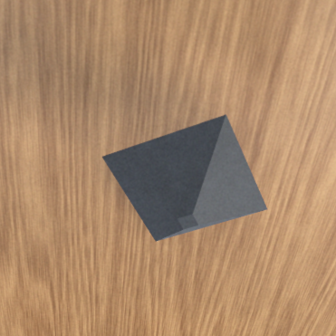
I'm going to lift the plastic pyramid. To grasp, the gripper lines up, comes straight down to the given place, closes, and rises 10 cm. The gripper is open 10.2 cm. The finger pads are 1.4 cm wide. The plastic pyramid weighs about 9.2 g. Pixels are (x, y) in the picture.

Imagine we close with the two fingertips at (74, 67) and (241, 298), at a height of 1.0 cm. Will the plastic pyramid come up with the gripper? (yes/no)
no
